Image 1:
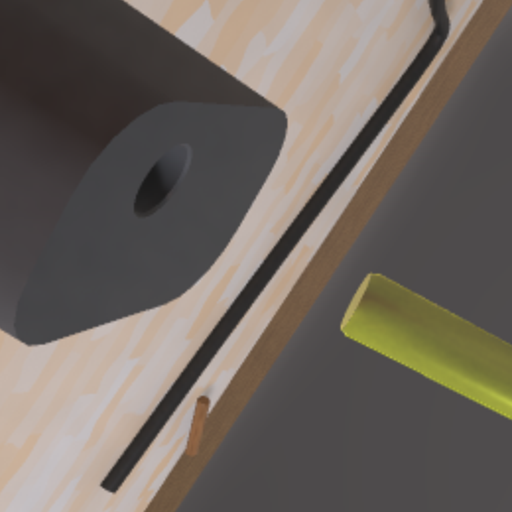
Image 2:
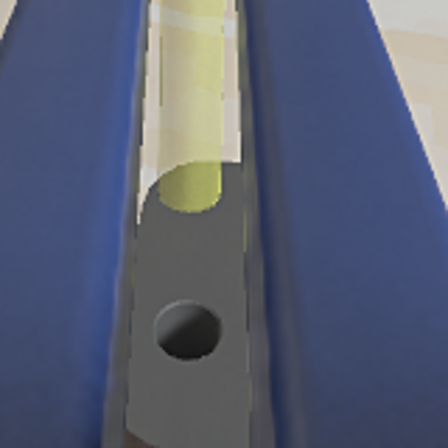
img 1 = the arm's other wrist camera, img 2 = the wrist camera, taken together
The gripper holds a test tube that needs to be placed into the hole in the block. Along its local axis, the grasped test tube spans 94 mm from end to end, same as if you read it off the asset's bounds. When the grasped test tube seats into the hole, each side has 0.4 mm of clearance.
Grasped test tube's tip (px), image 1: [355, 301]
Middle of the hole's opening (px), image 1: [163, 180]
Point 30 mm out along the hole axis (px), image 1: [387, 328]
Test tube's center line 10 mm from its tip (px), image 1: [429, 339]
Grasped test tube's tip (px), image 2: [189, 196]
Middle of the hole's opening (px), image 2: [187, 329]
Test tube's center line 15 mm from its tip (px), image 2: [190, 96]
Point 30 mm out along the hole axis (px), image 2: [189, 178]
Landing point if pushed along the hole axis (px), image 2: [188, 320]
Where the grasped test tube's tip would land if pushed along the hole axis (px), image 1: [170, 179]
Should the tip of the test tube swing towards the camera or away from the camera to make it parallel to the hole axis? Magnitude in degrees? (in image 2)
16° away
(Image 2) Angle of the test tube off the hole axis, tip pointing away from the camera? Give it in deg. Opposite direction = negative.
-16
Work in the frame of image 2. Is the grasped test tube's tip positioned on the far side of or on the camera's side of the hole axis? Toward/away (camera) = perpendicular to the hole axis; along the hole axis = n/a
Far side
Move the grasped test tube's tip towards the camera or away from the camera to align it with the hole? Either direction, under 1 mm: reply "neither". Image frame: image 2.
Towards
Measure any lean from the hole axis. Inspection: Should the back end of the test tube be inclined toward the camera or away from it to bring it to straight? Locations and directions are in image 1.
The back end should be inclined 15° toward the camera.
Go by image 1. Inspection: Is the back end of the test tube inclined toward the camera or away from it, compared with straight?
The back end is inclined 15° away from the camera.
